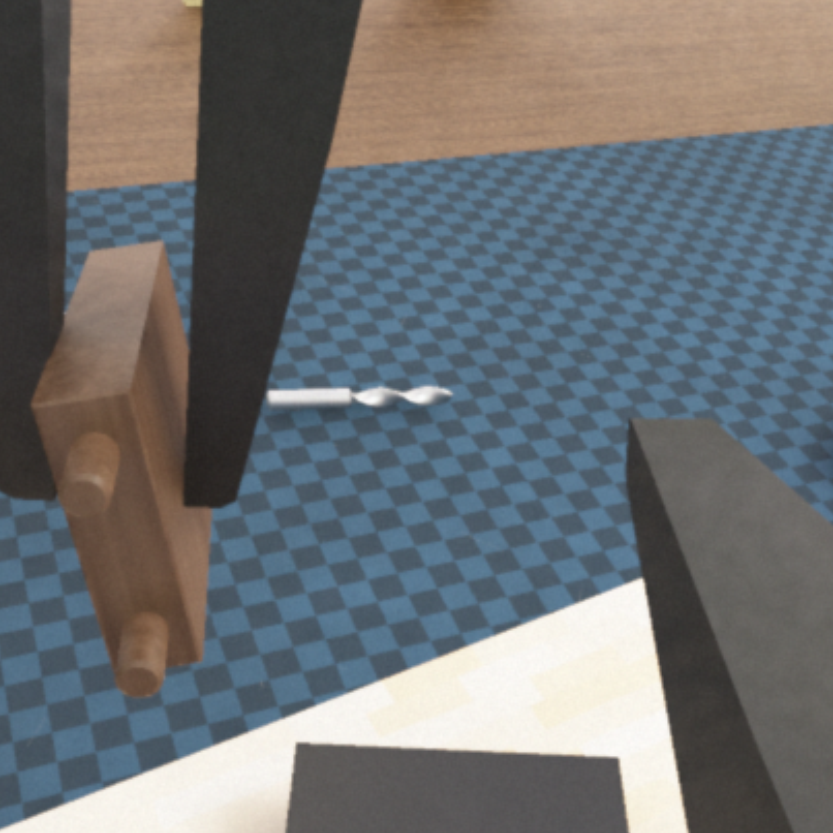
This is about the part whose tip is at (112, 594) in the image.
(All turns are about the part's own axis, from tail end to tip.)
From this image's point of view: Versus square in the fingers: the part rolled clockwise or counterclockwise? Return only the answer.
Counterclockwise
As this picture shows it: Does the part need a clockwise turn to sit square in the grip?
Yes
